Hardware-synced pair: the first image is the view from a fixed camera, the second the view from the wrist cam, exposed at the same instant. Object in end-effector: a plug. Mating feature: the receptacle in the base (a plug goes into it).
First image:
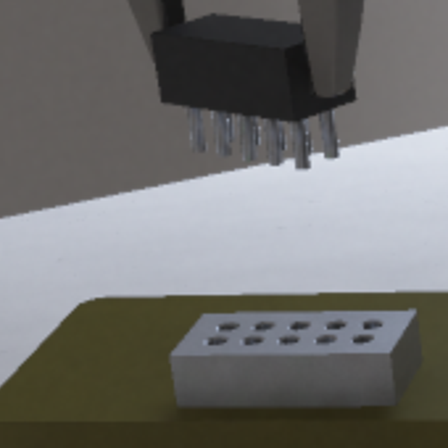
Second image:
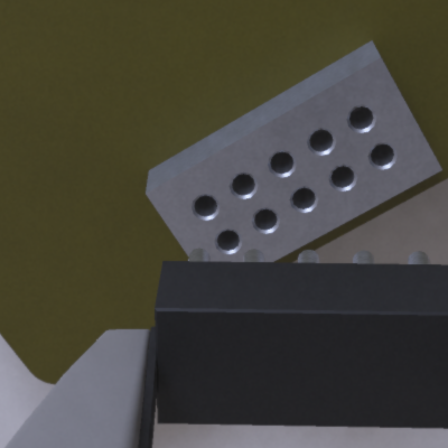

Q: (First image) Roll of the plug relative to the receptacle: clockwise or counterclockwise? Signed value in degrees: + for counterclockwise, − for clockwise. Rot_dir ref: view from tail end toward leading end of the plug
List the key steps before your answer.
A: Across its leading end, its midline runs from (245, 161) to (284, 146)
Matched to the receptacle, that would run from (257, 161) to (272, 146)
So it's rolled about 31° clockwise
Answer: -31
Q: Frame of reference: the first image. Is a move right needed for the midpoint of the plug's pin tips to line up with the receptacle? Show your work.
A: Leading end at (265, 153), receptacle at (294, 332)
Gap along the axis ≈ 39.6 mm
Pushed straight in, it lands at (289, 333)
Its miss has a component of 4.7 px left
Scale that way ≈ 4.75 px/mm
Offset = 4.7 / 4.75 = 1.0 mm
Answer: Yes
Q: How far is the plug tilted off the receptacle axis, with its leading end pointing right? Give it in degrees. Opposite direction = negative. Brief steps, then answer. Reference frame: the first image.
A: Leading end at (265, 153)
20 mm back along its center line: (251, 58)
If it were straight, that would be at (252, 59)
The difference has a component of 0.9 px left
At about 4.97 px/mm, that's 0.9 / 4.97 = 0.2 mm
Its tail end leans asin(0.2 / 20) = 1° that way, so its leading end points right
Answer: 1
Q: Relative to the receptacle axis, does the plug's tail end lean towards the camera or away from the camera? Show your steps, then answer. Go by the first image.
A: If it were straight, the plug would be seen about 73° from end-on
It's seen about 75° from end-on
Its tail end leans 75 - 73 = 2° away from the camera, so its leading end points towards the camera
Answer: Away
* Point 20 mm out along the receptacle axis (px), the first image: (282, 243)
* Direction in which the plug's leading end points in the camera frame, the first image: [0.12, 0.92, 0.38]
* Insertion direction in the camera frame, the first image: [0.11, 0.91, 0.41]
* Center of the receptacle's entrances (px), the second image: (293, 181)
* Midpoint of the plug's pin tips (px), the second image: (307, 284)
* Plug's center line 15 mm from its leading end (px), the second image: (312, 331)
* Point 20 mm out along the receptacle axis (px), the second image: (301, 225)
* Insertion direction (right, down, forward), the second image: [0.00, -0.45, 0.89]
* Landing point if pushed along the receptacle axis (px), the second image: (290, 186)
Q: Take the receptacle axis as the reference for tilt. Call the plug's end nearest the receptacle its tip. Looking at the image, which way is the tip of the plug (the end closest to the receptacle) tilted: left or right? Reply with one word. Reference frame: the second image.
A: right
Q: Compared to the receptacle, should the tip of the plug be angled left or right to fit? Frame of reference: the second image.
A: Left.
